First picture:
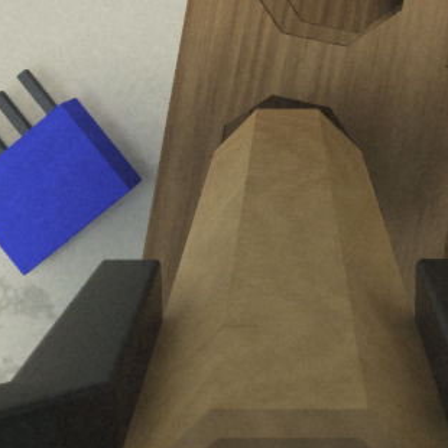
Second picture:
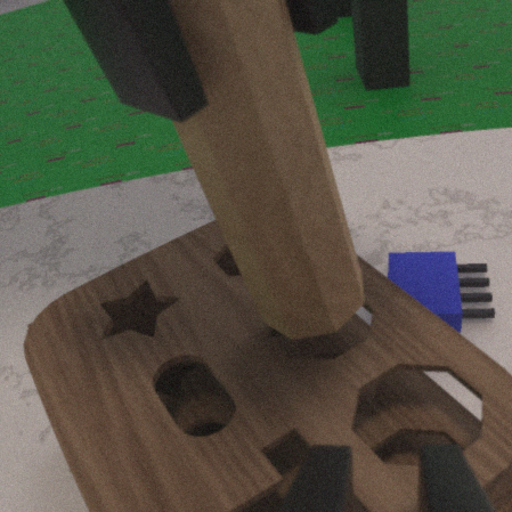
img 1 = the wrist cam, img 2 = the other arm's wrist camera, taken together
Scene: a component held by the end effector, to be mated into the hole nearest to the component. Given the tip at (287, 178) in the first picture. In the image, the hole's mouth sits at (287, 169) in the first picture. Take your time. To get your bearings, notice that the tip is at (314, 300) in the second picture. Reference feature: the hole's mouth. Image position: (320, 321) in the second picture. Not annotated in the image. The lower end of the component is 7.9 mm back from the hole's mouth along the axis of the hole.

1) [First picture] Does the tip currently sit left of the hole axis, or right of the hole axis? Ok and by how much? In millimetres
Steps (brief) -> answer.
Tip at (287, 178), hole at (287, 169)
Gap along the axis ≈ 7.9 mm
Pushed straight in, it lands at (295, 166)
Its miss has a component of 7.4 px right
Scale that way ≈ 5.87 px/mm
Offset = 7.4 / 5.87 = 1.3 mm
So: Right, 1.3 mm
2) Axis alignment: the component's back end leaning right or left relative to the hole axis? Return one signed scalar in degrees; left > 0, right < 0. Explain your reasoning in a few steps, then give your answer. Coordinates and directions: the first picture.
Tip at (287, 178)
50 mm back along its center line: (288, 314)
If it were straight, that would be at (215, 296)
The difference has a component of 72.1 px right
At about 9.34 px/mm, that's 72.1 / 9.34 = 7.7 mm
Its back end leans asin(7.7 / 50) = 9° that way, so its tip points left
So: -9
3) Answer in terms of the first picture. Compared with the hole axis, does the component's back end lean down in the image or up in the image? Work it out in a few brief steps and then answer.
Tip at (287, 178)
50 mm back along its center line: (288, 314)
If it were straight, that would be at (215, 296)
The difference has a component of 15.9 px down in the image
At about 9.11 px/mm, that's 15.9 / 9.11 = 1.7 mm
Its back end leans asin(1.7 / 50) = 2° that way, so its tip points up in the image
So: Down
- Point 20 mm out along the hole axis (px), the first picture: (266, 202)
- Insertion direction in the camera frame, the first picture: [0.17, -0.12, 0.98]
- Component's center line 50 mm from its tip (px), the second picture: (246, 113)
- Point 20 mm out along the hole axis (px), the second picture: (310, 255)
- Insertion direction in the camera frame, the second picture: [0.05, 0.73, 0.68]
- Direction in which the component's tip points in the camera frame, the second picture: [0.18, 0.66, 0.73]
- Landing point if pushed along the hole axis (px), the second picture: (318, 325)
